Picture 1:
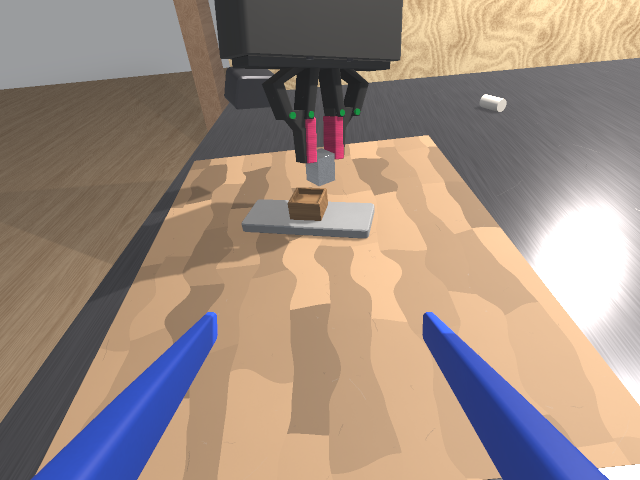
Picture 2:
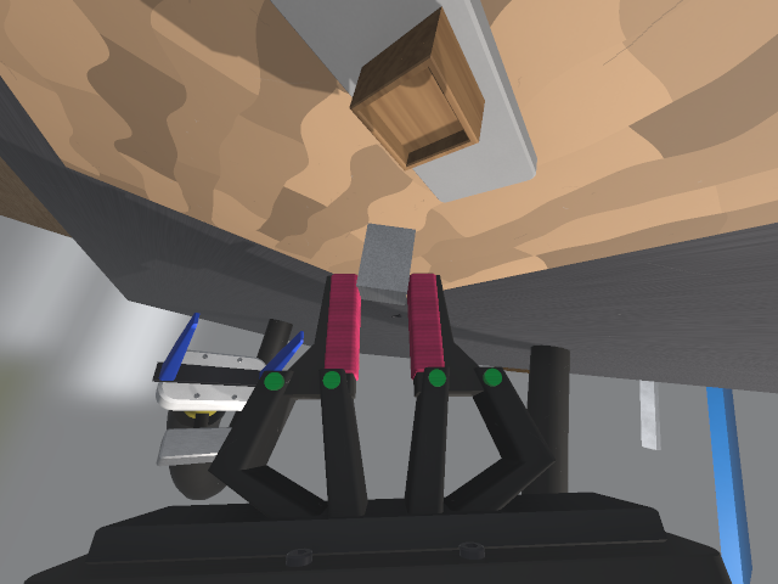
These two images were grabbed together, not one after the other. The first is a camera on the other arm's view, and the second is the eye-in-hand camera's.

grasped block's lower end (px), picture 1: (320, 180)
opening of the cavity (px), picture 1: (307, 195)
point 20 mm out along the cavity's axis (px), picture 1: (304, 173)
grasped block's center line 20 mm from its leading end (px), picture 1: (319, 155)
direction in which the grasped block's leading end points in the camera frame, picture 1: [0.05, 0.83, 0.55]
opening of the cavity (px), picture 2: (414, 126)
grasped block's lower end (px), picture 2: (391, 237)
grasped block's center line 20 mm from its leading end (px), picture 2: (383, 291)
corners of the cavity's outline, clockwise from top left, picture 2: (359, 111), (427, 68), (468, 140), (405, 166)
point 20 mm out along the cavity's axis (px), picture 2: (401, 184)
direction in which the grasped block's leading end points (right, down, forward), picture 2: [0.14, -0.95, 0.26]
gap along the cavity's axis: 23 mm
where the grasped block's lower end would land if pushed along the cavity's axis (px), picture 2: (404, 182)
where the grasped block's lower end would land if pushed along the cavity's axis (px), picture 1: (323, 206)

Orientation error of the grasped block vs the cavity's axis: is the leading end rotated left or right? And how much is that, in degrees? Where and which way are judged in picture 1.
left, 2.7 deg

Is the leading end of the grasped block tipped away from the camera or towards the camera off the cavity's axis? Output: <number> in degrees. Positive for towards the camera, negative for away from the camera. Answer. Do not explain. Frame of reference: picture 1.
1.4

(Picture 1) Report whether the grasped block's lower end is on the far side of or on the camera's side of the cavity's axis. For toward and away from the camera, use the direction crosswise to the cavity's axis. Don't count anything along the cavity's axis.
camera's side

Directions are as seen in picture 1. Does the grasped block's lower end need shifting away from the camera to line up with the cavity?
yes

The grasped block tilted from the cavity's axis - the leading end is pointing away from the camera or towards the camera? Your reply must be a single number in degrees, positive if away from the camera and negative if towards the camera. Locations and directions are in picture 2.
0.0

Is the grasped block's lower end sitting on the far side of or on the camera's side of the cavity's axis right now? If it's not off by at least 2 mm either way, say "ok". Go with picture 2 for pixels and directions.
far side

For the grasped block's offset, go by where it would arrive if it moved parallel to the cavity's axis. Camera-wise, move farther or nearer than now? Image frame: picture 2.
Nearer
